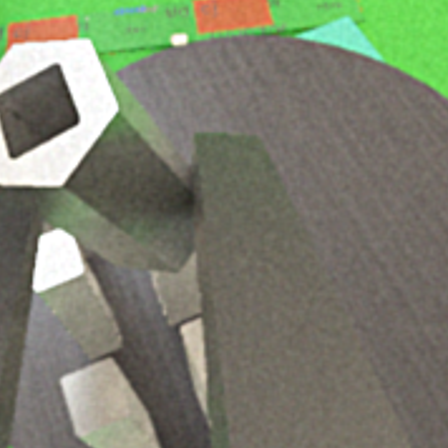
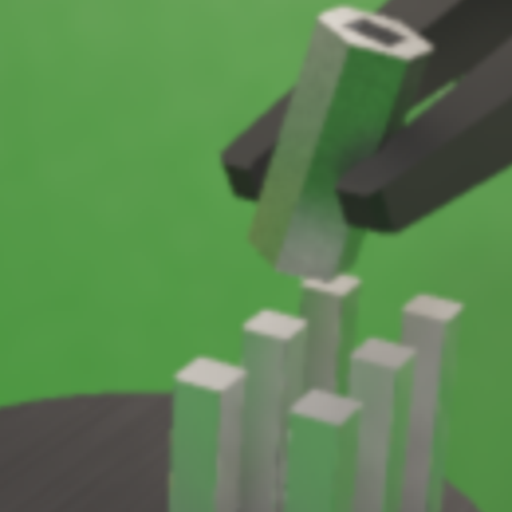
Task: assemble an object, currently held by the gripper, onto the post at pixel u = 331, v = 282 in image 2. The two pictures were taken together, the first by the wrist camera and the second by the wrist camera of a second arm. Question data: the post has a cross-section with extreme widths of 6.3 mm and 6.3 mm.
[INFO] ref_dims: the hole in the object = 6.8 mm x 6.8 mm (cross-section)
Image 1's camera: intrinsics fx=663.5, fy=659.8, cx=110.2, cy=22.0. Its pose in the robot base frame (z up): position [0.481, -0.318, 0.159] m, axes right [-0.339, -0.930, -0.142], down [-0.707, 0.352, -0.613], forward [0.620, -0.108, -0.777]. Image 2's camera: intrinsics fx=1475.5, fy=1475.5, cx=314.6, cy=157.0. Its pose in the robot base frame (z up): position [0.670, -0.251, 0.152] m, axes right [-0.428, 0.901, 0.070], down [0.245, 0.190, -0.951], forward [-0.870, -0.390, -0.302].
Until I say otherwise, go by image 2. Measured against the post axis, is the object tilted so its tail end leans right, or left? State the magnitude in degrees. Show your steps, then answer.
Leading end at [300, 254]
30 mm back along its center line: [372, 41]
If it were straight, that would be at [316, 23]
The difference has a component of 56.6 px right
At about 8.33 px/mm, that's 56.6 / 8.33 = 6.8 mm
Its tail end leans asin(6.8 / 30) = 13° that way, so its leading end points left
Answer: 13° right
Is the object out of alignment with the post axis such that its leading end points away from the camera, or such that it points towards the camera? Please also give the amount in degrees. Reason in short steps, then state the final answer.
If it were straight, the object would be seen about 69° from end-on
It's seen about 63° from end-on
Its tail end leans 69 - 63 = 6° towards the camera, so its leading end points away from the camera
Answer: 6° away
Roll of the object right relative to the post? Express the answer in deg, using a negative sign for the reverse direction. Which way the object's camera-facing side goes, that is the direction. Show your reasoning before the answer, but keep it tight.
Across its leading end, its midline runs from [259, 233] to [341, 276]
Matched to the post, that would run from [259, 233] to [342, 276]
So it's rolled about 1° left
Answer: -1
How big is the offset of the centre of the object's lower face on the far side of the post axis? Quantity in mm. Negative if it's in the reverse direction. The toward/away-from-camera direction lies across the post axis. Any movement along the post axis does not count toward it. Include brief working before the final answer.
Image 2: leading end at [300, 254], post at [331, 282]
Image 1: leading end at [156, 216], post at [216, 343]
Let g be the gap along the axis, d the offset away from image 2's camera, and s the offset to the right in image 2
s ≈ -4.4 mm
In image 2 it looks 3.2 mm out along the axis: 0.92 g + 0.38 d = 3.2
In image 1 it looks 13.6 mm out along the axis: 0.21 g - 0.7 d - 0.68 s = 13.6
Solving: g = 8.7 mm, d = -12.6 mm
Answer: -12.6
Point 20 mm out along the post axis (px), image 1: [211, 292]
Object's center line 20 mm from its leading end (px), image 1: [89, 157]
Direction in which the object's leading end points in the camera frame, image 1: [0.37, 0.51, 0.78]
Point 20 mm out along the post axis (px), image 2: [342, 142]
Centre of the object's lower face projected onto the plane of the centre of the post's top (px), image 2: [295, 316]
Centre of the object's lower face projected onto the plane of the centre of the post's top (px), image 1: [162, 242]
